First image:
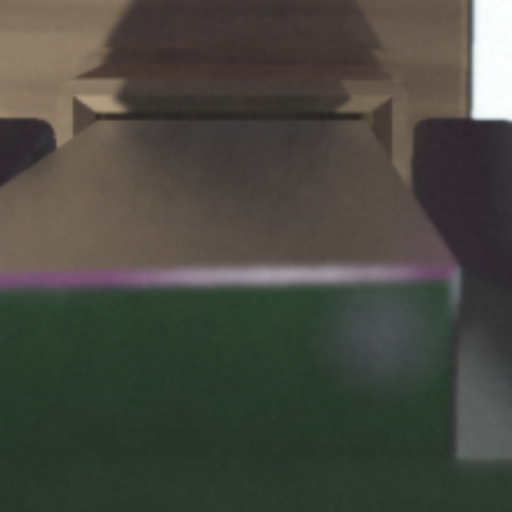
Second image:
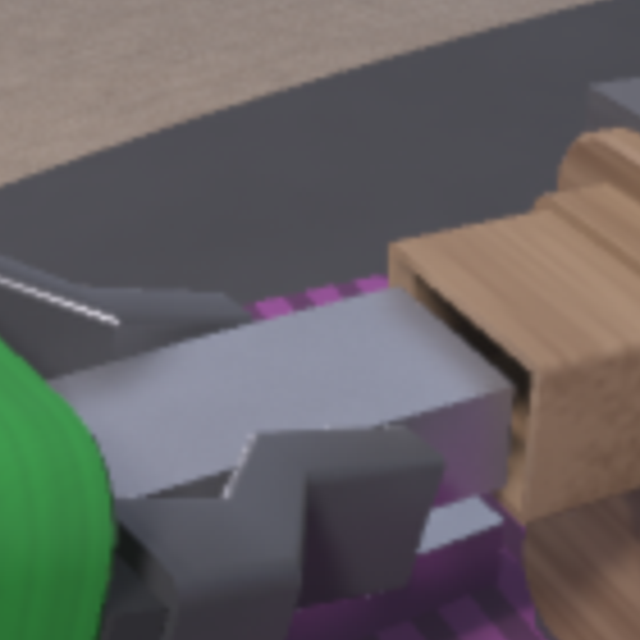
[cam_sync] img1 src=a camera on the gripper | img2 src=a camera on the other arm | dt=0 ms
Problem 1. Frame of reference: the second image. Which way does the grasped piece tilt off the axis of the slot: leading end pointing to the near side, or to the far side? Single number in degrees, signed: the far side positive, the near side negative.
0
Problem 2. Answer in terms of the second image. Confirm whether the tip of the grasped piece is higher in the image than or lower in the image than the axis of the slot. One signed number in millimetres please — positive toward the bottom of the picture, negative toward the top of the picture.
0
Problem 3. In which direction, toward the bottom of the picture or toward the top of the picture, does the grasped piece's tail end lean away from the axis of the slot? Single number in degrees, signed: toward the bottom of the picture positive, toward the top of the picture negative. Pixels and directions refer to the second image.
0
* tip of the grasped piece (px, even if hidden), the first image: [233, 190]
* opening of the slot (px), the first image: [235, 192]
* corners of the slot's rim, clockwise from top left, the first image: [92, 113], [374, 113], [372, 268], [92, 272]
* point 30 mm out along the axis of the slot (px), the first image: [220, 261]
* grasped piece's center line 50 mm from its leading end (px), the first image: [197, 330]
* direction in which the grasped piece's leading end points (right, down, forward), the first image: [-0.13, -0.05, 0.99]
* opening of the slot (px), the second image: [456, 379]
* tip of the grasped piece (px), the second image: [454, 382]
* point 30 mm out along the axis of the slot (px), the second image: [236, 440]
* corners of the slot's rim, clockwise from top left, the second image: [401, 273], [523, 378], [513, 492], [398, 380]
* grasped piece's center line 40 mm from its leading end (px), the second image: [157, 469]
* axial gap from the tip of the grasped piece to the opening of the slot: 0 mm
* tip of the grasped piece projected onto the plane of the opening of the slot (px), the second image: [456, 381]
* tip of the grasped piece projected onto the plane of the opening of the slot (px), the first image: [233, 189]
